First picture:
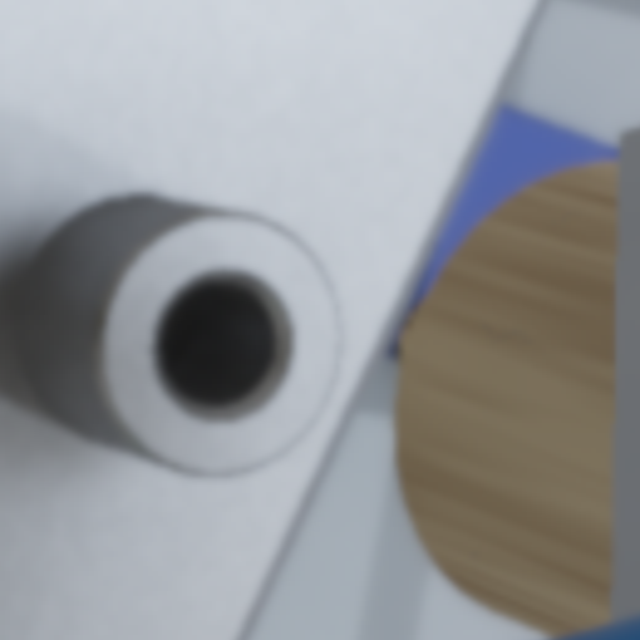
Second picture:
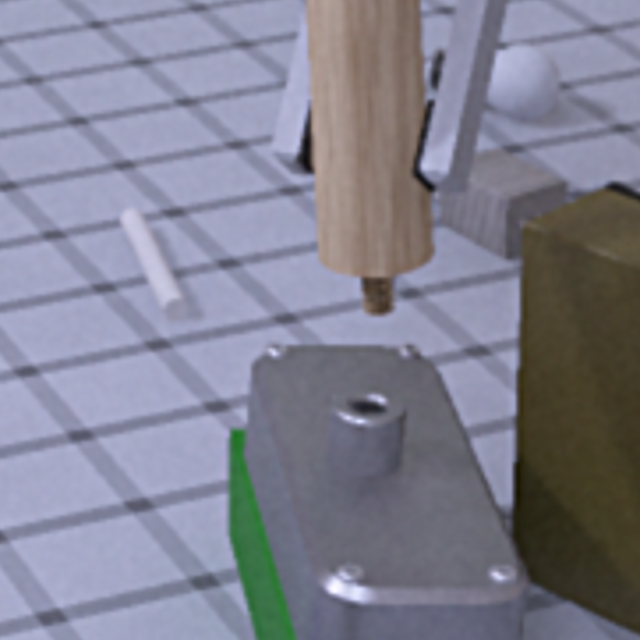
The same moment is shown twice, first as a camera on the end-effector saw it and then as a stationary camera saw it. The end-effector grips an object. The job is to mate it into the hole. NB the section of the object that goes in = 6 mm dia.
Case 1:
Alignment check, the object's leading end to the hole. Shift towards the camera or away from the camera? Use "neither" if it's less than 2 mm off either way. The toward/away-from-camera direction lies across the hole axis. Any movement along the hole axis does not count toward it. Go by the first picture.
neither
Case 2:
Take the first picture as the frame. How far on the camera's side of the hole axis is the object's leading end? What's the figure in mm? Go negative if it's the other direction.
-1.0
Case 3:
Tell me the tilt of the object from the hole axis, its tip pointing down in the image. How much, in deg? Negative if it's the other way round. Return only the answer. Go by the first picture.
-3.3
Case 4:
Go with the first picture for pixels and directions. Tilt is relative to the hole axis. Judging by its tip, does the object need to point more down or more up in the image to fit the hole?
down
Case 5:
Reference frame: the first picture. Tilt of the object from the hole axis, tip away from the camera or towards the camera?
towards
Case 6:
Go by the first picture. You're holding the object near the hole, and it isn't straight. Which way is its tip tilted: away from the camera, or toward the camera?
toward
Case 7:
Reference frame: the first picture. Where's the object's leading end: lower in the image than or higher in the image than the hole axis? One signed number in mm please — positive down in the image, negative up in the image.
-2.6
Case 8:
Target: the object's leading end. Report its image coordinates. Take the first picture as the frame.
[447, 346]
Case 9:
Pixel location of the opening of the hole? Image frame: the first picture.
[224, 345]
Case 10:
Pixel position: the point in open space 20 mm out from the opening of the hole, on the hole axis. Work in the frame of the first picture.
[409, 396]
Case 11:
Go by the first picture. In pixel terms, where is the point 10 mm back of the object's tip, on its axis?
[577, 392]
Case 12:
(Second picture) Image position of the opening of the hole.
[368, 404]
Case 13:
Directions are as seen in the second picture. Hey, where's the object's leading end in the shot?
[379, 309]
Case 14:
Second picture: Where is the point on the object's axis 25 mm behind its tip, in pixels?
[372, 180]
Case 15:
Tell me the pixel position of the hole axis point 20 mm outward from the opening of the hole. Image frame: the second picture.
[378, 305]
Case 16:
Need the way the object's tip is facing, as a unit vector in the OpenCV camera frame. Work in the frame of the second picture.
[0.09, 0.94, 0.34]
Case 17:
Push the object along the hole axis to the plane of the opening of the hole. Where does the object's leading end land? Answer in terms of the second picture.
[369, 411]
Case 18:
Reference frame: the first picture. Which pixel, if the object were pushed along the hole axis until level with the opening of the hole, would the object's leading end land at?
[254, 300]
